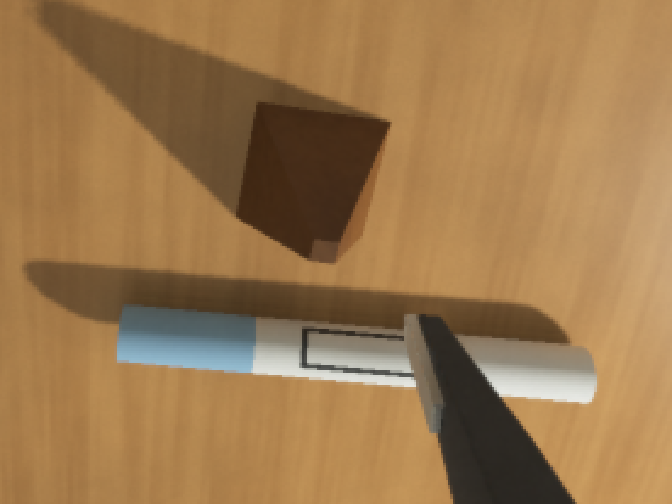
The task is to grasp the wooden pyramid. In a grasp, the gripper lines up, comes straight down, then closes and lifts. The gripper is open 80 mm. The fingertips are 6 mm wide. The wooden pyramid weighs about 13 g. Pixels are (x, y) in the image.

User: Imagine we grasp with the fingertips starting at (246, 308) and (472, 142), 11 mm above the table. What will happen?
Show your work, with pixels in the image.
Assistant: Way in: clear.
The fingers overlap it by 12 mm from their tips.
They meet a corner or a slope.
That's too steep for friction to hold.
Answer: It slips out as the fingers close.
